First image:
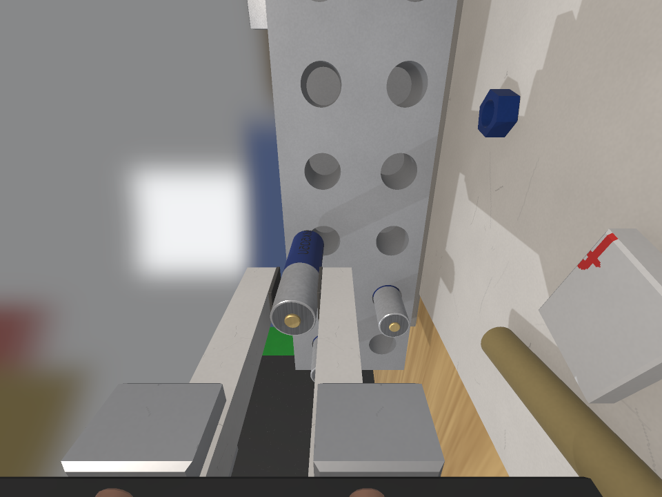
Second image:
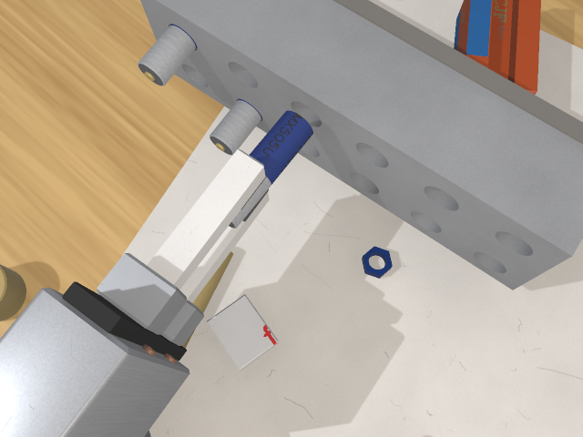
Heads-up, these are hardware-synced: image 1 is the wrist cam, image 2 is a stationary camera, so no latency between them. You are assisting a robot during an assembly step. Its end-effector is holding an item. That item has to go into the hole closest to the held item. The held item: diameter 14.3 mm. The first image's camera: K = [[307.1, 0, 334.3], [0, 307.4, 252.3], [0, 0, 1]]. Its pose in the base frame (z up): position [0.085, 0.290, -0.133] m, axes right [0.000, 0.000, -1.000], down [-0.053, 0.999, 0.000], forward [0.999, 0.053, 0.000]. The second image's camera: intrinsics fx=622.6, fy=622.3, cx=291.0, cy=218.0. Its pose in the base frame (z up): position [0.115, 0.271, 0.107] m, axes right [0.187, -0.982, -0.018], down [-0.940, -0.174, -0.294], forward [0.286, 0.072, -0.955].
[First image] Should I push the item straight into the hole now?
No. Swing the item's back end 2° closer to the camera, pivoting on its tip. Shift the item 7 mm right and 1 mm farther from the camera. Then guide it straight in.
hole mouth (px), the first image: (323, 241)
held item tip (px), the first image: (308, 244)
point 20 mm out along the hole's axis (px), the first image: (322, 261)
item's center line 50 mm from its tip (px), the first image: (292, 319)
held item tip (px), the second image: (299, 122)
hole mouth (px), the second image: (306, 114)
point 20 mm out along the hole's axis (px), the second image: (278, 150)
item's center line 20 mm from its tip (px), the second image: (269, 159)
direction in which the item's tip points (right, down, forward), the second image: [0.60, -0.76, 0.24]
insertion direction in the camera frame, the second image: [0.57, -0.79, 0.23]
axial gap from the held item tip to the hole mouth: 7 mm
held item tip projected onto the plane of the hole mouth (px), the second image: (309, 109)
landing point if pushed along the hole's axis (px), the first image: (309, 237)

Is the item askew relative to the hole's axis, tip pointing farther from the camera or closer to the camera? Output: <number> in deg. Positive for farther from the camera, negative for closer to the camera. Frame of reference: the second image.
1
